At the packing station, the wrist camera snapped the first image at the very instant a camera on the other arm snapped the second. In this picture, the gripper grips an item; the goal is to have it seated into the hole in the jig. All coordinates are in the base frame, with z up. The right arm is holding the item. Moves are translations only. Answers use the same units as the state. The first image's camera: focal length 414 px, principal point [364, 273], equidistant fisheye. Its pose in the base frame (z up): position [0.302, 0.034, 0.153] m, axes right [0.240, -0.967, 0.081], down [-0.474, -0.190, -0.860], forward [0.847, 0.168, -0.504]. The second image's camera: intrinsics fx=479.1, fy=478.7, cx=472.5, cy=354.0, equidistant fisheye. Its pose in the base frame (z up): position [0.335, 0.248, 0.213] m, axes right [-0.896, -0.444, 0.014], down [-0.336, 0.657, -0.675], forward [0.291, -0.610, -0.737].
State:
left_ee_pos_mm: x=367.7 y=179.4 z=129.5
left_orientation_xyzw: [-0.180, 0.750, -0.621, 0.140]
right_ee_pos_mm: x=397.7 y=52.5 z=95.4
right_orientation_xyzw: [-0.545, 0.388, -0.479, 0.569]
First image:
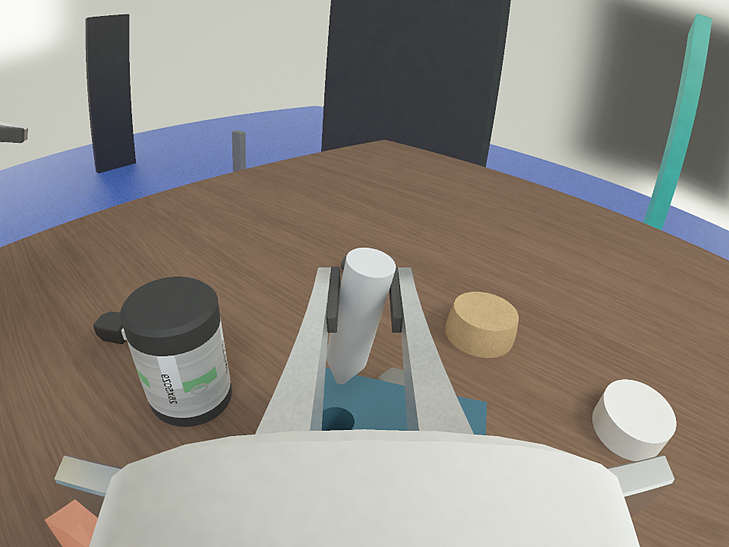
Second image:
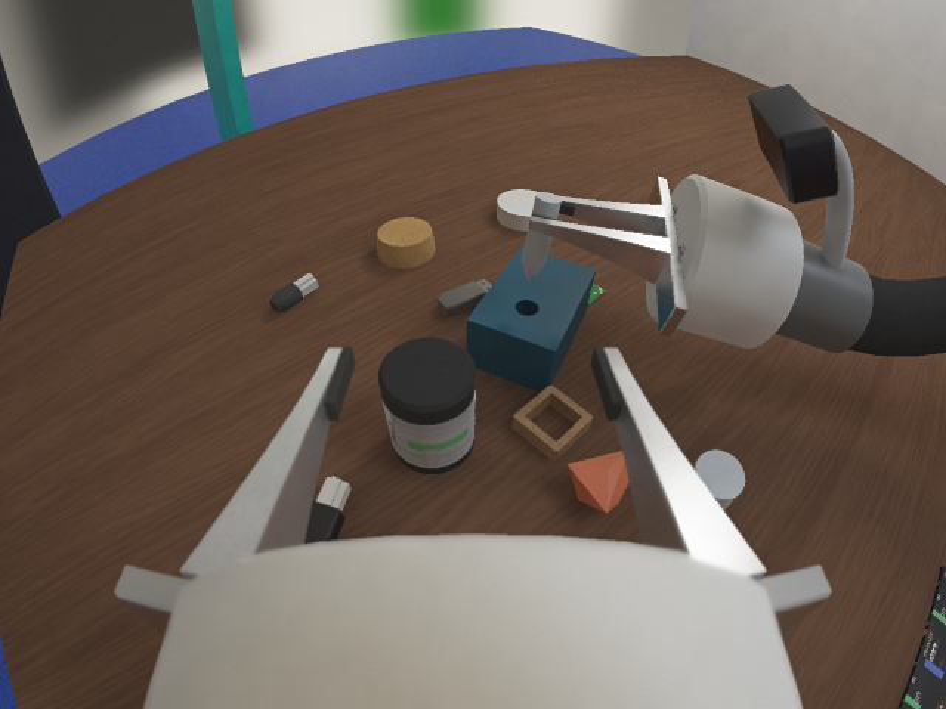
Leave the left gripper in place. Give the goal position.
x=367.7 y=179.4 z=129.5
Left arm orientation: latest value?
[-0.180, 0.750, -0.621, 0.140]
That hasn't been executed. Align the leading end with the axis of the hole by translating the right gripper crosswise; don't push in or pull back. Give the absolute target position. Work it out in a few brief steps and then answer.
Now at x=397.7 y=52.5 z=95.4
Move by x=-1.0 y=0.5 z=0.0
x: 397.7 - 1.0 = 396.7
y: 52.5 + 0.5 = 53.0
z: 95.4 + 0.0 = 95.4
Final answer: x=396.7 y=53.0 z=95.4
